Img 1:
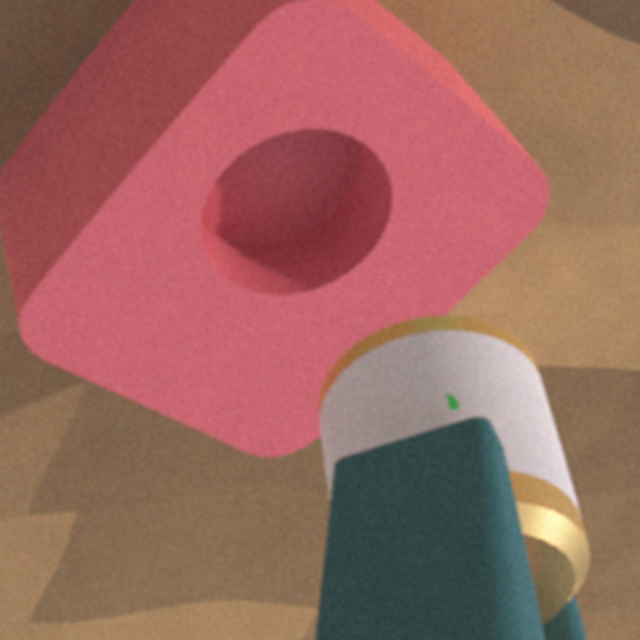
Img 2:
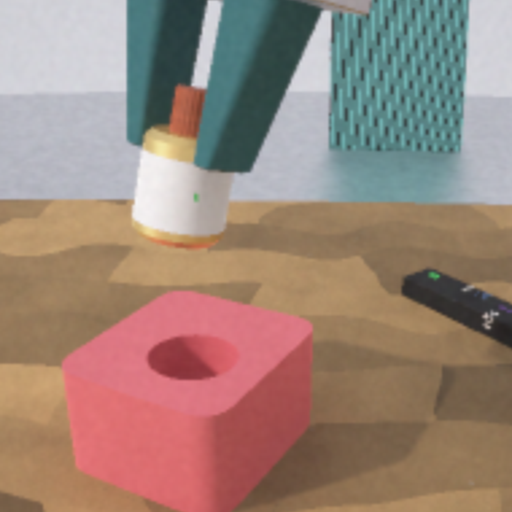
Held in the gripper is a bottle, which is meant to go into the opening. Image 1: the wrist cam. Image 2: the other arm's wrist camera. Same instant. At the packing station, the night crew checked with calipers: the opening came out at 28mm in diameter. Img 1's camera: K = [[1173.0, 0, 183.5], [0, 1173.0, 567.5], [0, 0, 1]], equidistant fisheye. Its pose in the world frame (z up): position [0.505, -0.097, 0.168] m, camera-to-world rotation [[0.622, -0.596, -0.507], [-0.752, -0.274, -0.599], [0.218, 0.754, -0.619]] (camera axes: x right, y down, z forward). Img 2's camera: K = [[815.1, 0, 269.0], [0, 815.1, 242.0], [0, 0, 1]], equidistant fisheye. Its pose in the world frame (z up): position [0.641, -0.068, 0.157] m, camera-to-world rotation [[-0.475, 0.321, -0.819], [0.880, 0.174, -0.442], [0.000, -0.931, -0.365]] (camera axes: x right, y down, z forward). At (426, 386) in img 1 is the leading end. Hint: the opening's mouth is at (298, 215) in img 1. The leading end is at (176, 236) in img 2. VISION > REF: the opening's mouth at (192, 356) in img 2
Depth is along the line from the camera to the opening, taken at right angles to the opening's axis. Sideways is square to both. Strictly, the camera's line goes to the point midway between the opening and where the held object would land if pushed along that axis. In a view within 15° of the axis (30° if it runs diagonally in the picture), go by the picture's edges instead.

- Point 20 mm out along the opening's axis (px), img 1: (343, 300)
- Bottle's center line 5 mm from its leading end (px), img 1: (433, 417)
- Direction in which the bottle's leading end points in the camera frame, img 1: [-0.02, -0.81, 0.58]
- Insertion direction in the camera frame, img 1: [-0.22, -0.75, 0.62]
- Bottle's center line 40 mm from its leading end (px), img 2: (199, 94)
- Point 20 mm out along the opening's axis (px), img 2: (190, 296)
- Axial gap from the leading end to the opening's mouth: 40 mm
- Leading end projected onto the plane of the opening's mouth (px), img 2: (182, 360)
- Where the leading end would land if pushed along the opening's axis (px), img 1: (322, 200)
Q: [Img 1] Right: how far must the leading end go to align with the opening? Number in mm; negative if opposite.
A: -4
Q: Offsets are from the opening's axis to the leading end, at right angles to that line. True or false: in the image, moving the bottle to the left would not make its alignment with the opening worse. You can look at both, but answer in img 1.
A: True
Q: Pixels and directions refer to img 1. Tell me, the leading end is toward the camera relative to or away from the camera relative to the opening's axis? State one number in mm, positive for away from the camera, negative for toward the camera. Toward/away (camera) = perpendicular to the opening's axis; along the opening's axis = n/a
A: 0
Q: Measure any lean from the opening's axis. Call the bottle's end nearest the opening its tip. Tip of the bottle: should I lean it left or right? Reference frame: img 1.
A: Left.
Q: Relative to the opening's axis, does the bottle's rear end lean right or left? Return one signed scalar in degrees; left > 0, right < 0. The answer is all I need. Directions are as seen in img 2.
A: -11
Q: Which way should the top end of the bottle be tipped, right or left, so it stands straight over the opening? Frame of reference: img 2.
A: It should be tipped left.
